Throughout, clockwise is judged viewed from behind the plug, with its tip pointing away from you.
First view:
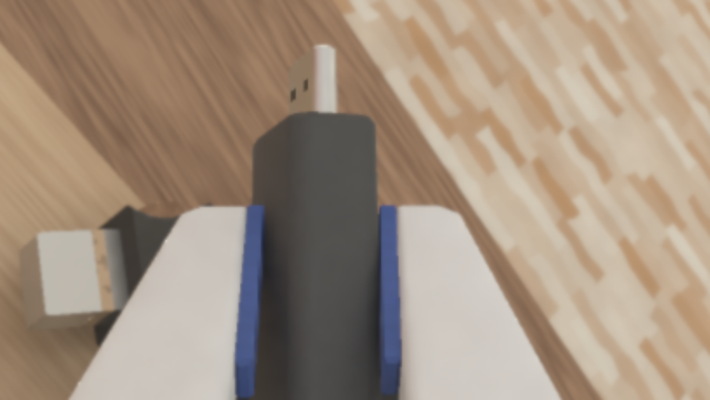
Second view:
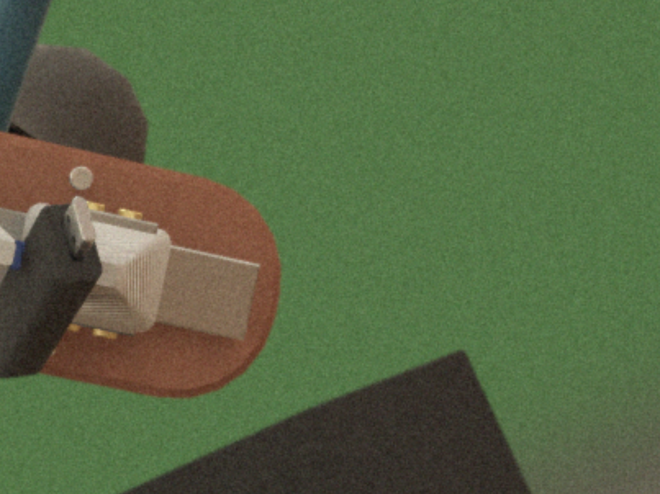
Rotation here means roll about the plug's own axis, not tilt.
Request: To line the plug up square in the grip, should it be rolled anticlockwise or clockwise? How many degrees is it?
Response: Anticlockwise, 19°
